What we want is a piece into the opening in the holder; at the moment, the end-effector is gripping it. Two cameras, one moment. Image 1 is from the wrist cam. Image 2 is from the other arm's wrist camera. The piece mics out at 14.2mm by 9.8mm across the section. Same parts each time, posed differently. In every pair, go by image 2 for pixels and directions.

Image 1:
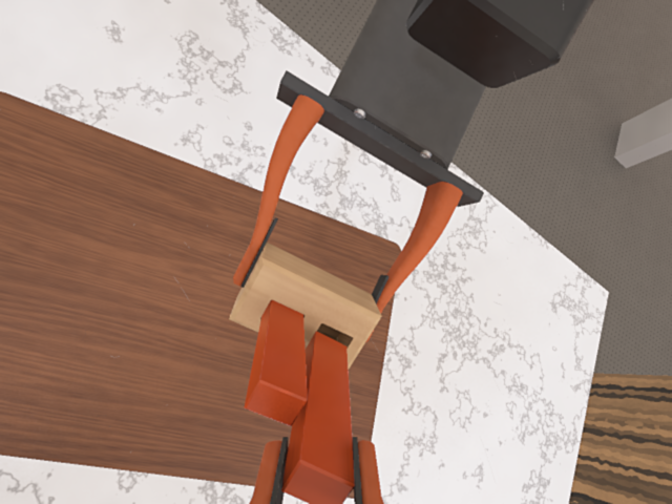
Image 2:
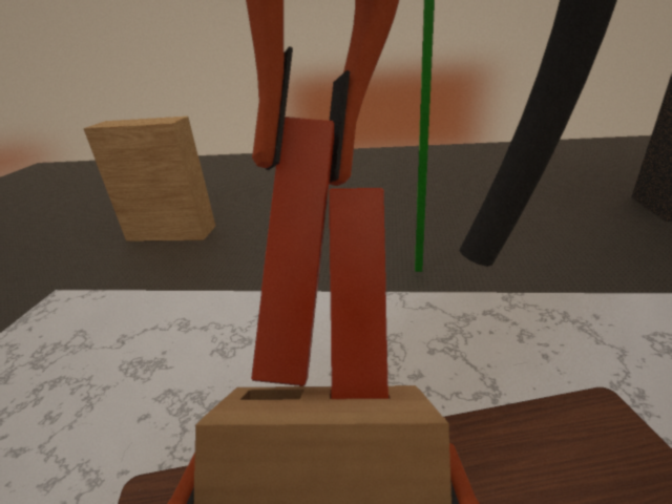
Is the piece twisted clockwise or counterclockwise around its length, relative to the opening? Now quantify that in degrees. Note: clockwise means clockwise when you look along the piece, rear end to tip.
0 degrees

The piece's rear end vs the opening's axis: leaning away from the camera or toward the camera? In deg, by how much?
toward, 1 degree

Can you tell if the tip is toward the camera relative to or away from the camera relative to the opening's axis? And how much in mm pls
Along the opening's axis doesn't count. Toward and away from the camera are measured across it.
away, 2 mm

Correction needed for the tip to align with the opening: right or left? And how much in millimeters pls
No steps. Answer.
left, 2 mm

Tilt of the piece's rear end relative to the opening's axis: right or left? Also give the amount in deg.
right, 6 degrees

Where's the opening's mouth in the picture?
(273, 394)

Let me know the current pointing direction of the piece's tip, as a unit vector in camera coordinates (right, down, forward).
[-0.10, 0.99, -0.08]

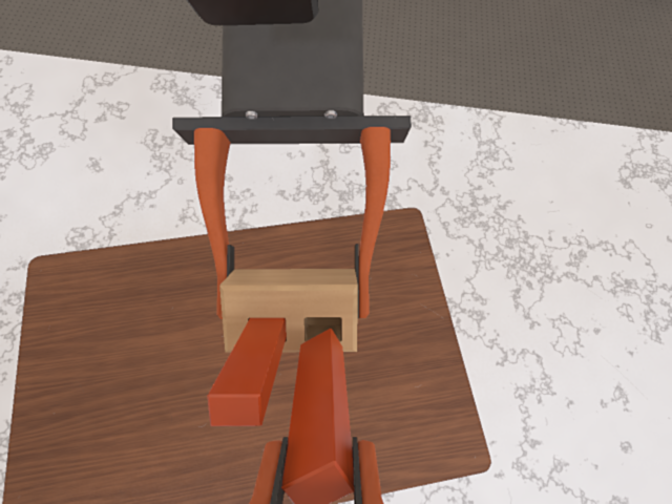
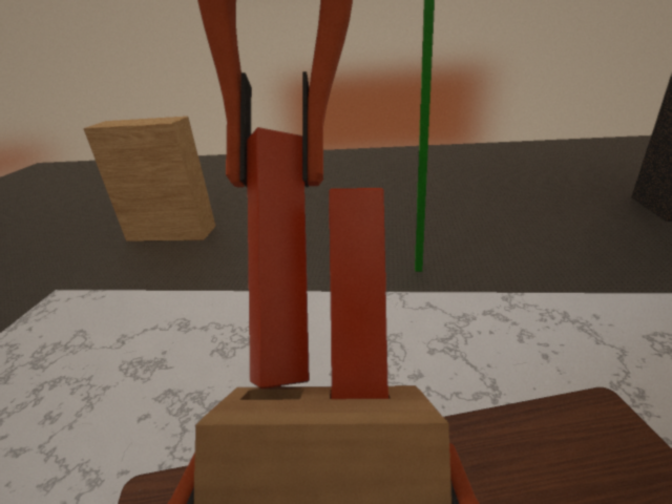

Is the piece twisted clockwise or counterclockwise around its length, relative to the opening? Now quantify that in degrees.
counterclockwise, 30 degrees

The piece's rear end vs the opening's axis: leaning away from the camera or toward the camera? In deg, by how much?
away, 1 degree

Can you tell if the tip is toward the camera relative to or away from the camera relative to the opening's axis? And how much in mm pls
away, 6 mm

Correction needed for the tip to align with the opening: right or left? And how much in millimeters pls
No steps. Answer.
left, 2 mm

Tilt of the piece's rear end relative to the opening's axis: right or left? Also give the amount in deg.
left, 1 degree

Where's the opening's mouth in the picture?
(273, 394)

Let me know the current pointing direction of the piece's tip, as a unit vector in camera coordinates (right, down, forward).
[0.03, 0.99, -0.10]

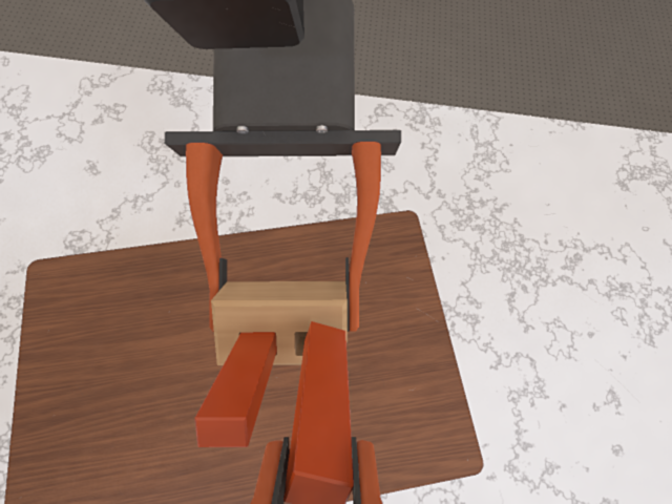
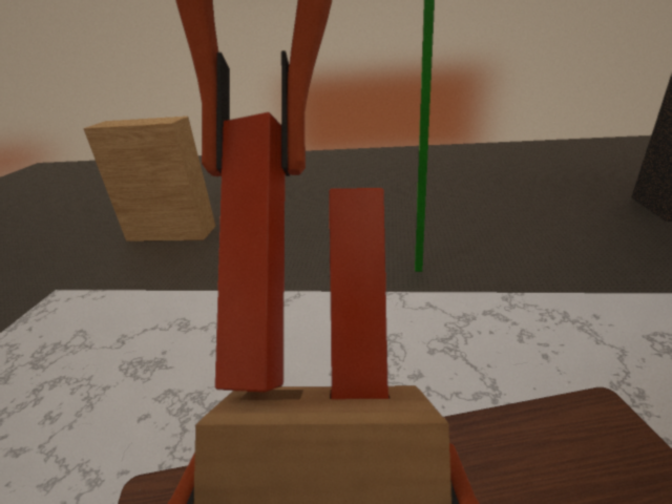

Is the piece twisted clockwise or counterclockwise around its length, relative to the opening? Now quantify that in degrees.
clockwise, 18 degrees

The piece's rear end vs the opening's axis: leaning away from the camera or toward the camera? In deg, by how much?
away, 4 degrees

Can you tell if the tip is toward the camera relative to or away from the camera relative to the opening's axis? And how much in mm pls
toward, 4 mm

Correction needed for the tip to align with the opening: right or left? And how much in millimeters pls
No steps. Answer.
right, 6 mm

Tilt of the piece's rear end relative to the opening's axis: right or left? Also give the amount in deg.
right, 1 degree

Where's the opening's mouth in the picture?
(273, 394)

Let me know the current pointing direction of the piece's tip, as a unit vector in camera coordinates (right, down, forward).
[0.01, 0.99, -0.16]

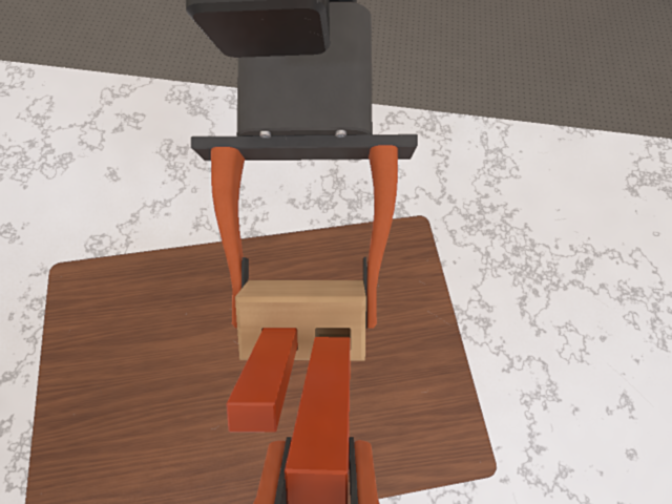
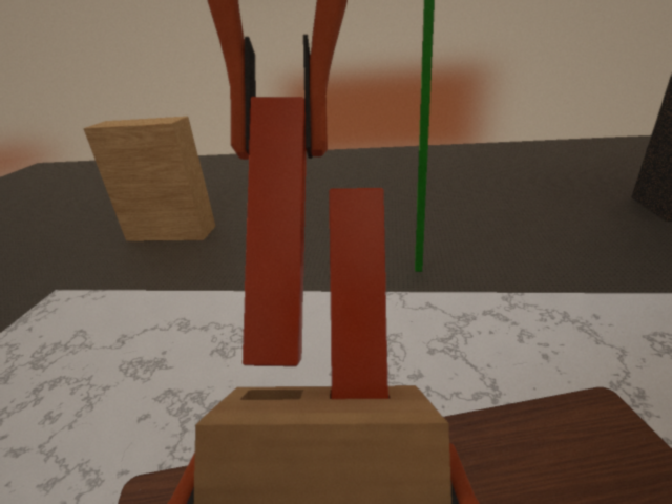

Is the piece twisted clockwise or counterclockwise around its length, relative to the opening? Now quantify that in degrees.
0 degrees

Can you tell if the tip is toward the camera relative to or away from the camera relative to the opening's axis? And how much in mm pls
0 mm

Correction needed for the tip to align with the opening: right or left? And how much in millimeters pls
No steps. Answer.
0 mm

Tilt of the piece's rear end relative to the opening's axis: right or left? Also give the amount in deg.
right, 2 degrees

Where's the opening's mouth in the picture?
(273, 394)

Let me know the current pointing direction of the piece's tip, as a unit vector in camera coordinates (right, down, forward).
[-0.01, 1.00, -0.08]

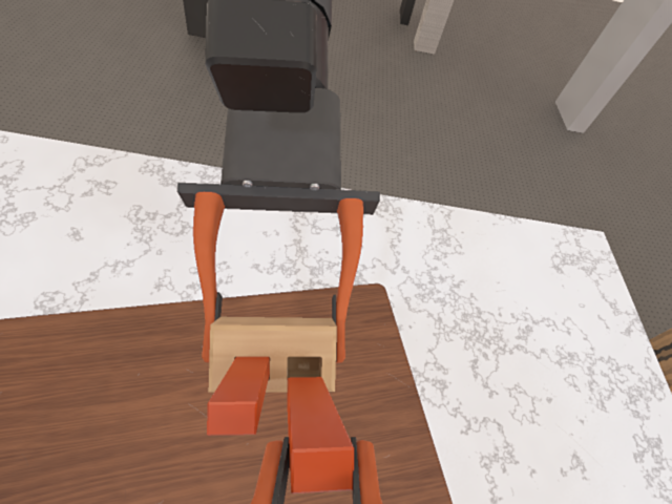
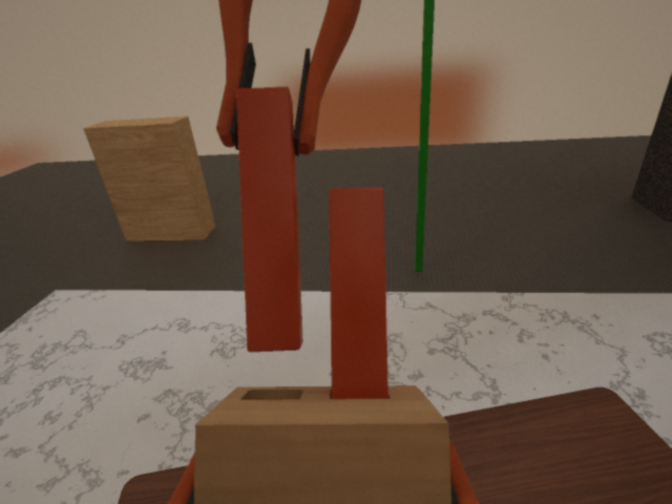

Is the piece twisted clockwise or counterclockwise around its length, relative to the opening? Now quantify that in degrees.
counterclockwise, 1 degree

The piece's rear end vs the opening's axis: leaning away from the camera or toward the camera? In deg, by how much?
toward, 3 degrees

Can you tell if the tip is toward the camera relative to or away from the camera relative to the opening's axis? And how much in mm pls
away, 5 mm

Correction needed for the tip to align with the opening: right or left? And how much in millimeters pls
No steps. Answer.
left, 1 mm

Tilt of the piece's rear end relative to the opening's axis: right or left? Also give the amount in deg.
left, 2 degrees

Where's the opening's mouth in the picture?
(273, 394)

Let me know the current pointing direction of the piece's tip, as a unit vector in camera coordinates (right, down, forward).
[0.05, 1.00, -0.02]

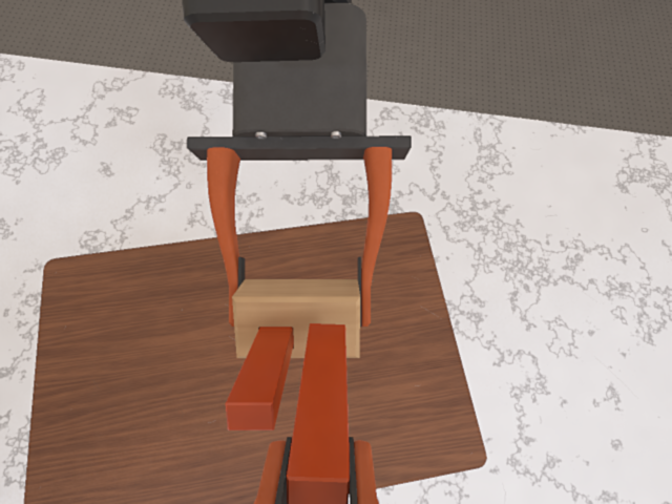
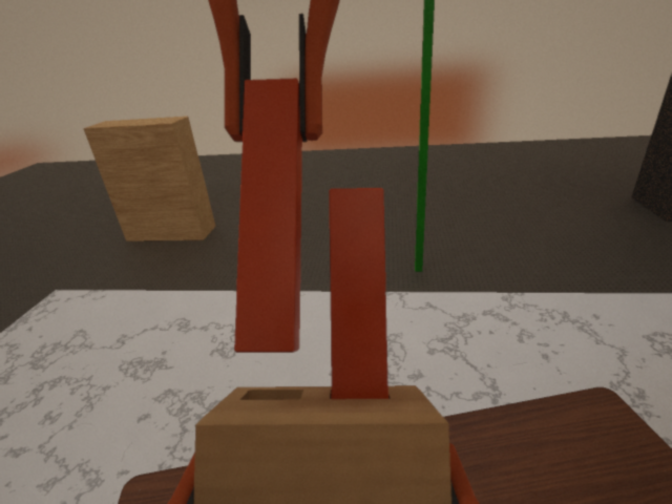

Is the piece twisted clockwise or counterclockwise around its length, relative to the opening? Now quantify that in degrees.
clockwise, 2 degrees

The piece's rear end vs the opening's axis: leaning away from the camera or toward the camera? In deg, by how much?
away, 5 degrees

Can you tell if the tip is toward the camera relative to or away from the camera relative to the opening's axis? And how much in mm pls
toward, 7 mm

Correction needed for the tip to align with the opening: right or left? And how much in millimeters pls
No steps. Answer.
right, 1 mm

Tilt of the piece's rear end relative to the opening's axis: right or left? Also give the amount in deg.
right, 1 degree

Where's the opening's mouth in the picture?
(273, 394)

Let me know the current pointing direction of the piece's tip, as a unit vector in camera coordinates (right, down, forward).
[0.00, 0.99, -0.17]
